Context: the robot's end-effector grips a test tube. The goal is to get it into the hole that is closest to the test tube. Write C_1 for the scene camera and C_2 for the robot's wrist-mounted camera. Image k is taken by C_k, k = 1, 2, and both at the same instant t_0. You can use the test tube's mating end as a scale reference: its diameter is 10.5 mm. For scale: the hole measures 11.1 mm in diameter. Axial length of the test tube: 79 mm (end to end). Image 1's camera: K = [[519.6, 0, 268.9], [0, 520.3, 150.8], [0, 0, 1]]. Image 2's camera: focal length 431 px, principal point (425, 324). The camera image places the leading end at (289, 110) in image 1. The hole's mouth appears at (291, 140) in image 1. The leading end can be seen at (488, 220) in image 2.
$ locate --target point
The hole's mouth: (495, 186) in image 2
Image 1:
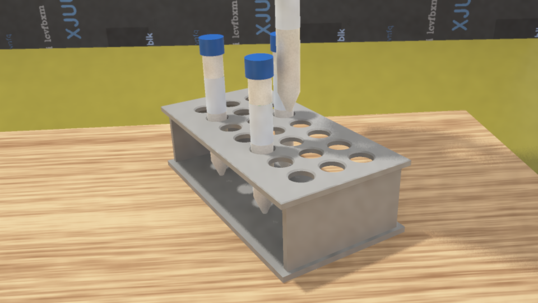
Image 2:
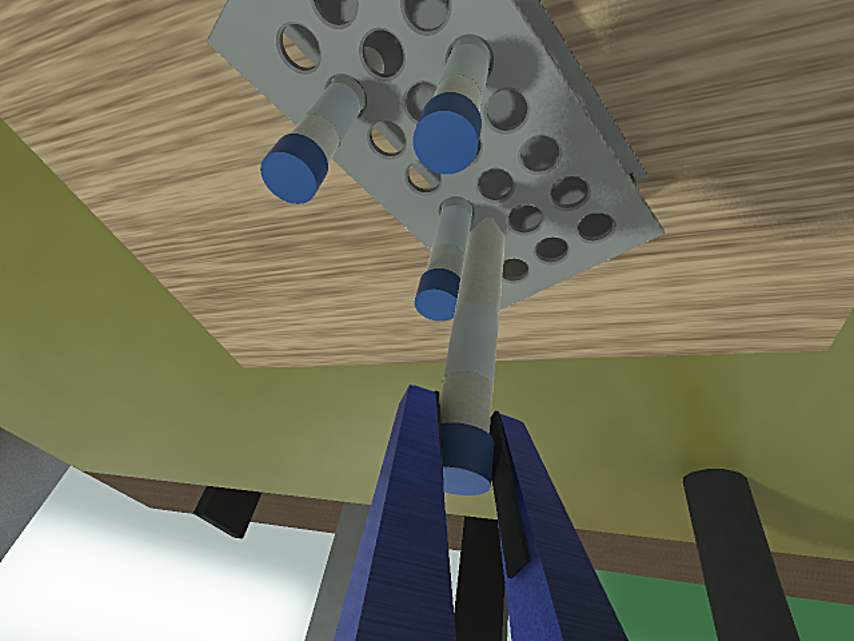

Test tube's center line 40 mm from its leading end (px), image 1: (287, 24)
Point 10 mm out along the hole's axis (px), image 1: (291, 121)
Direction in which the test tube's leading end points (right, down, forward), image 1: [0.03, 0.91, 0.42]
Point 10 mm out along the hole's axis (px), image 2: (493, 204)
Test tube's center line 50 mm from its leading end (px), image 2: (471, 355)
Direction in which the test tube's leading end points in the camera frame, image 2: [0.17, -0.75, 0.64]
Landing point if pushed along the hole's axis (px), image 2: (492, 190)
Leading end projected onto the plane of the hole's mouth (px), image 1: (289, 141)

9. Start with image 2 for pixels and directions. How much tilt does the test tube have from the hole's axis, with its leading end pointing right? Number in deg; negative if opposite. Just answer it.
0.0

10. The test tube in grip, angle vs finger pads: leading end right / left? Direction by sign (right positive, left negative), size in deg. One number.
2.4

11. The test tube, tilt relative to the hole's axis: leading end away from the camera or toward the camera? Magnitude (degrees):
0.0°

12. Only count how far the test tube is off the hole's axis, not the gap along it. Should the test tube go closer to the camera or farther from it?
Closer

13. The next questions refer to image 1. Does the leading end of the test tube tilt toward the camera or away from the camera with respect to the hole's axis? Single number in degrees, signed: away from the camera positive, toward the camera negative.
0.0
